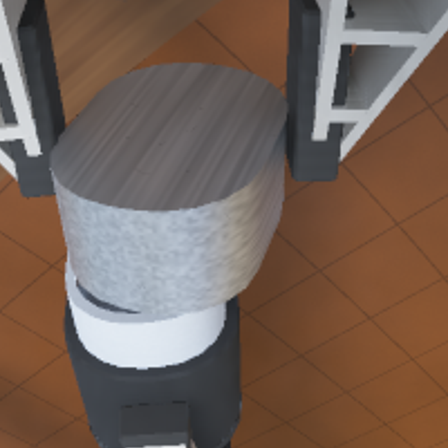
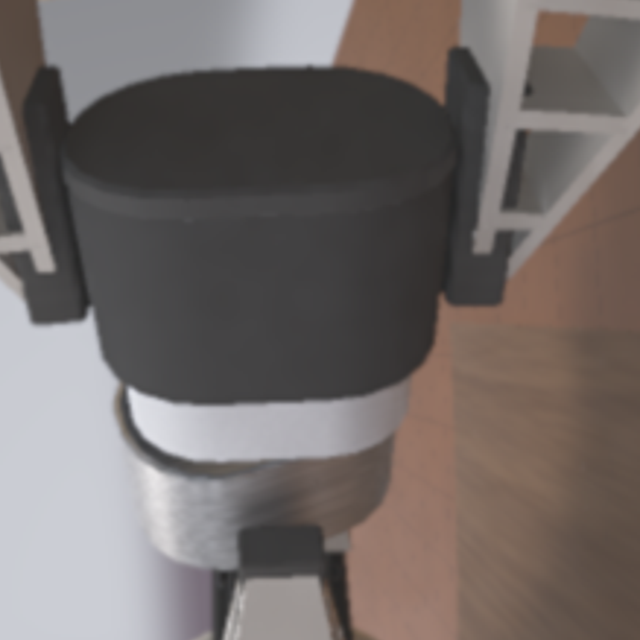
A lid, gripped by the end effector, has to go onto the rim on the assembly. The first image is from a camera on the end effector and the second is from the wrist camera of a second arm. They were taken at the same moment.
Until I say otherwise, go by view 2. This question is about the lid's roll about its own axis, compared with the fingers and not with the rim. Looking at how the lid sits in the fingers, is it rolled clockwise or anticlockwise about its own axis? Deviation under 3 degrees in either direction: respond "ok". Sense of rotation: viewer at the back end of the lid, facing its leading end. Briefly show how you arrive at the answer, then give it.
Across its leading end, its midline runs from (119, 431) to (384, 347)
Square in the fingers, that would run from (112, 394) to (400, 382)
So it's rolled about 22° clockwise
Answer: Clockwise
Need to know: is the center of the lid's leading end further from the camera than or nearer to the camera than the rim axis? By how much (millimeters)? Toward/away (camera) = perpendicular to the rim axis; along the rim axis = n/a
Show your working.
View 2: leading end at (256, 386), rim at (270, 388)
View 1: leading end at (179, 225), rim at (143, 244)
Let g be the gap along the axis, d the offset away from view 2's camera, and s the offset to the right in view 2
s ≈ -1.8 mm
In view 2 it looks -0.3 mm out along the axis: 0.75 g - 0.66 d - 0.01 s = -0.3
In view 1 it looks 5.9 mm across the axis (right is positive): 0.99 d + 0.11 s = 5.9
Solving: g = 5.0 mm, d = 6.2 mm
Answer: Further, 6.2 mm
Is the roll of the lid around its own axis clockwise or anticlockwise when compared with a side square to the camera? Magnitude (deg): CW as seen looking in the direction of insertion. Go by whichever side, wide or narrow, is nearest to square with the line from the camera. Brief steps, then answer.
Across its leading end, its midline runs from (119, 431) to (384, 347)
Square to the camera, that would run from (112, 395) to (400, 380)
So it's rolled about 21° clockwise
Answer: Clockwise, 21 degrees
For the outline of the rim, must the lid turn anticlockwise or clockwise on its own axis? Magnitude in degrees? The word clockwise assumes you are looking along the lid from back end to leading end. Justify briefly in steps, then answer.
Across its leading end, its midline runs from (119, 431) to (384, 347)
Matched to the rim, that would run from (112, 394) to (400, 382)
So it's rolled about 22° clockwise
Answer: Anticlockwise, 22 degrees
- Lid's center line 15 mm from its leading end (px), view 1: (174, 147)
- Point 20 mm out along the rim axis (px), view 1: (129, 144)
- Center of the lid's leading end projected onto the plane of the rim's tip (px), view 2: (254, 358)
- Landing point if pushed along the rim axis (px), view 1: (181, 249)
